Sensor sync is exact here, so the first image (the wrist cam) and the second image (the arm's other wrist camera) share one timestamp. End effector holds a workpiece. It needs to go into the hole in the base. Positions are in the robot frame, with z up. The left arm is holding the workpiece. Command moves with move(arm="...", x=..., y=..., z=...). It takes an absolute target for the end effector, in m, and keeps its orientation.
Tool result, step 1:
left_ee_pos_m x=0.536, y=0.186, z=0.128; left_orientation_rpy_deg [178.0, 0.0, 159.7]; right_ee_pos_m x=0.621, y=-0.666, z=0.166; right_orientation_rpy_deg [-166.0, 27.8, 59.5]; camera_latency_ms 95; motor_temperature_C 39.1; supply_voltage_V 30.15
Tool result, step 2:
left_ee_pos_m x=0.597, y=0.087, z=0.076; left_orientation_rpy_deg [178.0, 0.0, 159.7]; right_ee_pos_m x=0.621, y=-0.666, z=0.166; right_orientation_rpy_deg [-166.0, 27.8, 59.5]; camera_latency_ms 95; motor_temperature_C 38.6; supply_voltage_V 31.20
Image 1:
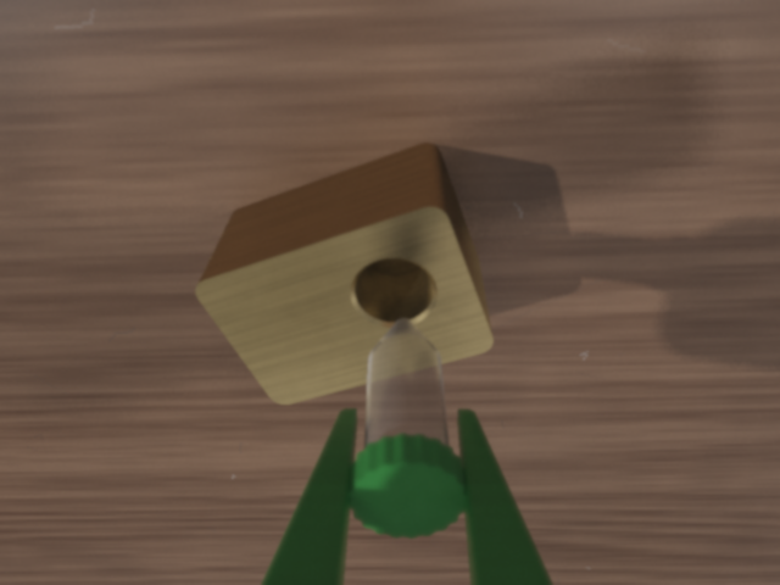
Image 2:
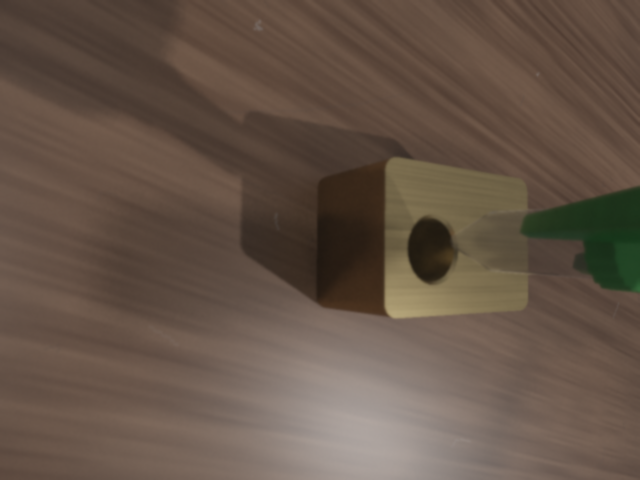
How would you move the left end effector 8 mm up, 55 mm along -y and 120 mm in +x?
move(arm="left", x=0.717, y=0.032, z=0.084)

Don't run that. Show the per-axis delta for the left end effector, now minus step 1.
x=0.061, y=-0.099, z=-0.052

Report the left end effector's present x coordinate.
0.597

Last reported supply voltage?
31.20 V
